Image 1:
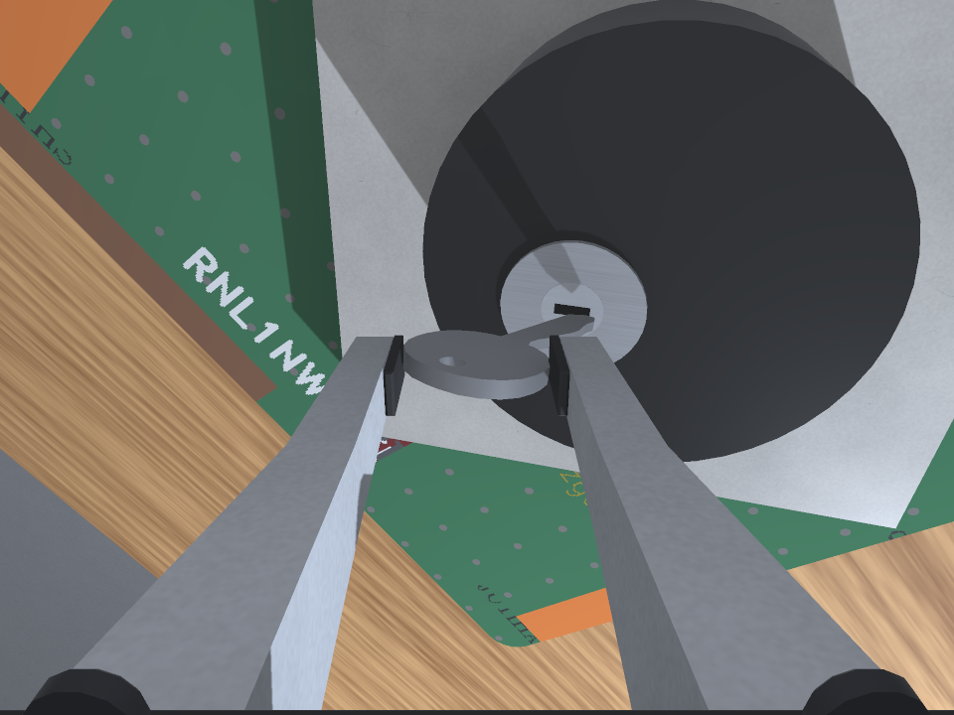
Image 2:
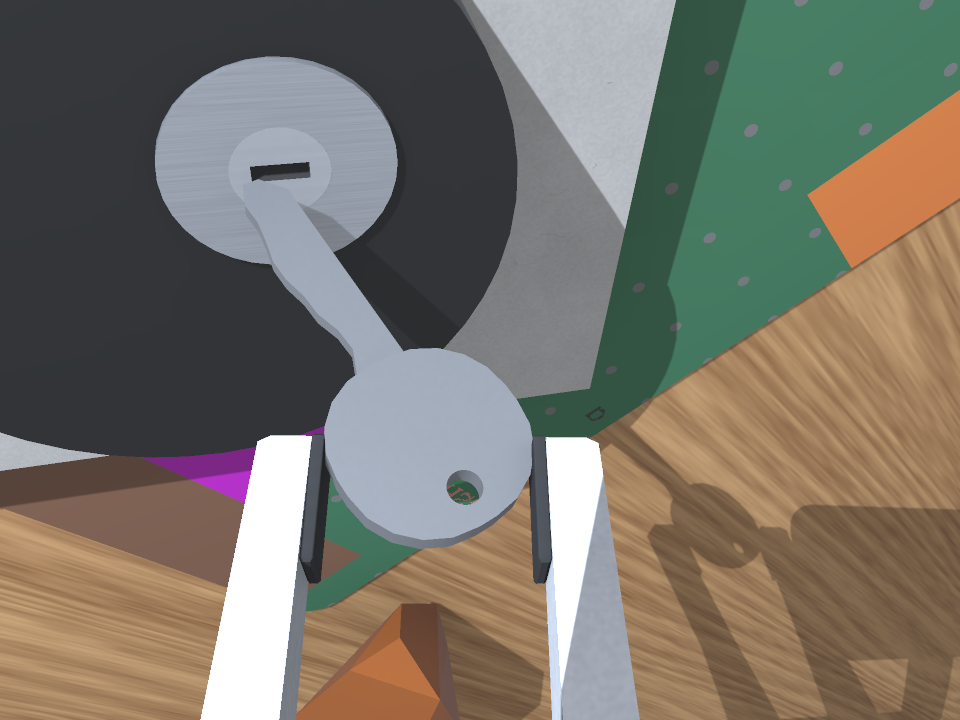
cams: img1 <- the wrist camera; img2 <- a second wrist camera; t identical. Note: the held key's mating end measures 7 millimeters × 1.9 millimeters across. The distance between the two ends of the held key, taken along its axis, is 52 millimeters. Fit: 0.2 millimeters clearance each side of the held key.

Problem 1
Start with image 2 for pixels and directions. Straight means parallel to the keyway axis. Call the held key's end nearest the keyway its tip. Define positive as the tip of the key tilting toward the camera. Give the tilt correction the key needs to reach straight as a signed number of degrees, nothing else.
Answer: -16

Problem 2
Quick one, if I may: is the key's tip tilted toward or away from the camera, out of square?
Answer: Toward

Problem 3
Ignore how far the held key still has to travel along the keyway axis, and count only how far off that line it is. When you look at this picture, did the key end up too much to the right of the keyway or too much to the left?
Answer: left

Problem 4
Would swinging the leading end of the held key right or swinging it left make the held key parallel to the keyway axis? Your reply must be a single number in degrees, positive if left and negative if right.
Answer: -22

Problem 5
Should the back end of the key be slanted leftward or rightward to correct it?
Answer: It should be slanted leftward.
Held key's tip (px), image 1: [589, 320]
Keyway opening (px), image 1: [571, 310]
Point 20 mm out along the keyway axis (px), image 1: [560, 361]
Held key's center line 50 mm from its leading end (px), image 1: [442, 374]
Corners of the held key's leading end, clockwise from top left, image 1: [585, 315], [594, 317], [593, 326], [583, 324]
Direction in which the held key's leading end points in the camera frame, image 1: [0.56, -0.20, 0.80]
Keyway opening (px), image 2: [280, 172]
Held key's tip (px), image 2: [250, 187]
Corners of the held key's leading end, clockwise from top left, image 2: [242, 185], [258, 179], [258, 189], [243, 195]
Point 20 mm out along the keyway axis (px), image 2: [296, 270]
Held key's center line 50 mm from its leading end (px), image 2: [474, 508]
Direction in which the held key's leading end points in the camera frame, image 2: [-0.57, -0.76, 0.33]
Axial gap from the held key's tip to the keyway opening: 3.0 mm
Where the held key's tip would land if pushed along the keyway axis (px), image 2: [249, 173]
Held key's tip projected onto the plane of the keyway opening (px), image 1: [590, 313]

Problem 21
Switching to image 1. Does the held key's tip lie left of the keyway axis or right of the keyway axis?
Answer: Right

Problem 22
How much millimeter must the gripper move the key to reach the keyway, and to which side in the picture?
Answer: 3.9 mm to the left
